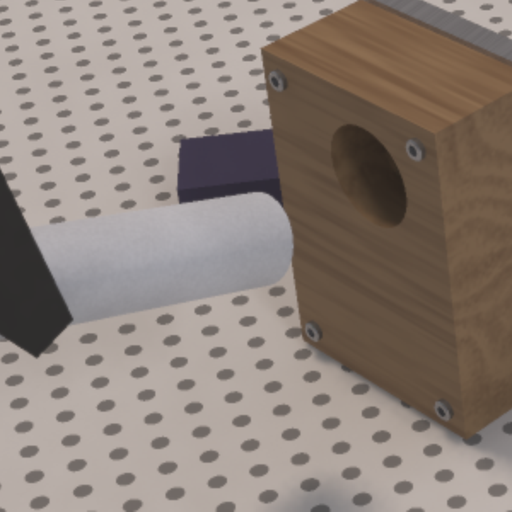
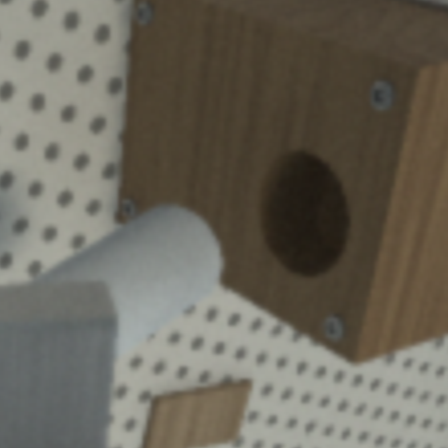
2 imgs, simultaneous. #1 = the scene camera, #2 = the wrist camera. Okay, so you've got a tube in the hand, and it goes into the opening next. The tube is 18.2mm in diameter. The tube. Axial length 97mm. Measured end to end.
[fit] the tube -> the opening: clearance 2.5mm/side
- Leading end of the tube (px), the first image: (261, 238)
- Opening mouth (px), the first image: (368, 176)
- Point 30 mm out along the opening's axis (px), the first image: (250, 242)
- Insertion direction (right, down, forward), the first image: [0.67, -0.37, 0.64]
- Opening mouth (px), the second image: (301, 214)
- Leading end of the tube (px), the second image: (175, 255)
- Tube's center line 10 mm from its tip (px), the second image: (142, 276)
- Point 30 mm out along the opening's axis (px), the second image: (165, 251)
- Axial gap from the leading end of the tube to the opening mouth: 28.0 mm
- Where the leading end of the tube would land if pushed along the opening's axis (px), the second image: (301, 220)
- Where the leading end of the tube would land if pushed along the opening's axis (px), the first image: (371, 177)

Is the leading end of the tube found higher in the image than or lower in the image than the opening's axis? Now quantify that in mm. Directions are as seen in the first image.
0.5 mm lower

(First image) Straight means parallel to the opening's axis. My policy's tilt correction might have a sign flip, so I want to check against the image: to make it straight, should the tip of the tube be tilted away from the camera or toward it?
The tip should be tilted toward the camera.

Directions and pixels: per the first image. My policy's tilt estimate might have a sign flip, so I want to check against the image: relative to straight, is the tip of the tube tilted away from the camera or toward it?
The tip is tilted away from the camera.

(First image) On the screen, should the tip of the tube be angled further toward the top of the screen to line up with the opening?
Yes

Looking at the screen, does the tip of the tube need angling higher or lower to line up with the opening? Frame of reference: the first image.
Higher

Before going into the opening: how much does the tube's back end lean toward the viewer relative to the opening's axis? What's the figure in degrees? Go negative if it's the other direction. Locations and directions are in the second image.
17

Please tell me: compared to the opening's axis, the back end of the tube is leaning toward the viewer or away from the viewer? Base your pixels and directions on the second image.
Toward
